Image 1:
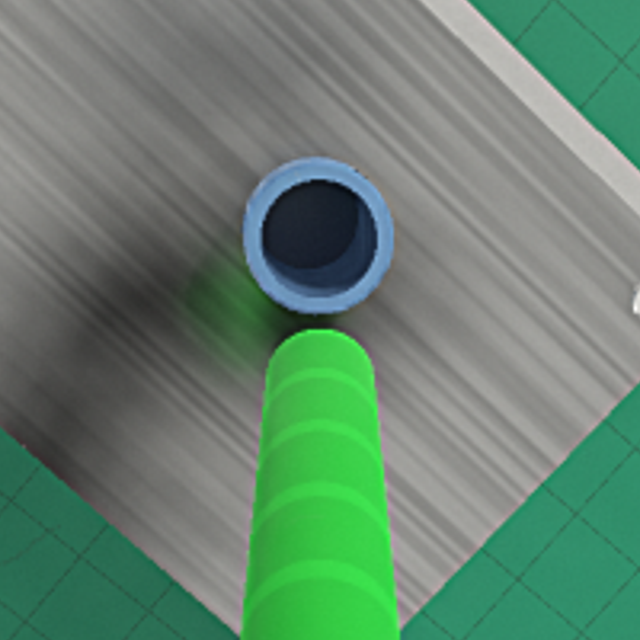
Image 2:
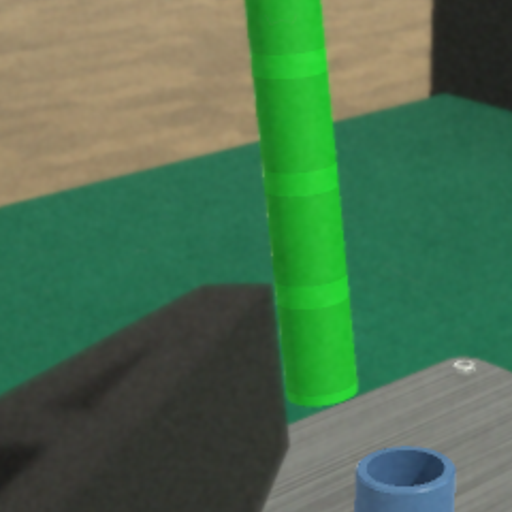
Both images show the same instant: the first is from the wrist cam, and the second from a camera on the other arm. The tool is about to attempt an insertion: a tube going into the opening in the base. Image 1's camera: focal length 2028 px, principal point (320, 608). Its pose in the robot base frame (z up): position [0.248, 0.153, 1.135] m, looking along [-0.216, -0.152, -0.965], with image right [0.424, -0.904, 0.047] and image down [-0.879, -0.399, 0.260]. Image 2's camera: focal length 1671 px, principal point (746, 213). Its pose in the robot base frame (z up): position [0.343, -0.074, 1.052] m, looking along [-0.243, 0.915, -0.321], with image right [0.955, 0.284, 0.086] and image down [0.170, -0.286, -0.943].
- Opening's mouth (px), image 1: (319, 239)
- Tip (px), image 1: (320, 381)
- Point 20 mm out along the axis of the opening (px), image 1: (329, 257)
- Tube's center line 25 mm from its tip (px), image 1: (320, 455)
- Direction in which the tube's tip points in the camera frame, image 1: [0.00, -0.35, 0.94]
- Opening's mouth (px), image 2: (405, 467)
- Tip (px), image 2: (322, 392)
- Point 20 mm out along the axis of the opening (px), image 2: (408, 349)
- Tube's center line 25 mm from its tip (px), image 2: (306, 235)
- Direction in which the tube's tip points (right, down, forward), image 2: [0.02, 0.96, 0.29]
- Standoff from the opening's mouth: 12.4 mm
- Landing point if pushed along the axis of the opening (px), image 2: (322, 465)
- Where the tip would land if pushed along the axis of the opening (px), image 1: (314, 363)
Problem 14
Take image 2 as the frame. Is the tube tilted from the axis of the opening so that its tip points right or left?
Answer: Right
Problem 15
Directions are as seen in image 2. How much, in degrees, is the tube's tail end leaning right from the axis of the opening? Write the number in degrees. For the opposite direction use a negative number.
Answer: -6
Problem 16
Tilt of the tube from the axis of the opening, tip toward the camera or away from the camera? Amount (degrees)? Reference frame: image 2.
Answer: Toward, 3°
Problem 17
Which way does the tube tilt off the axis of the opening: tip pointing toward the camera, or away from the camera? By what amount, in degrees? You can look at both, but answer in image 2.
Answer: Toward, 3°
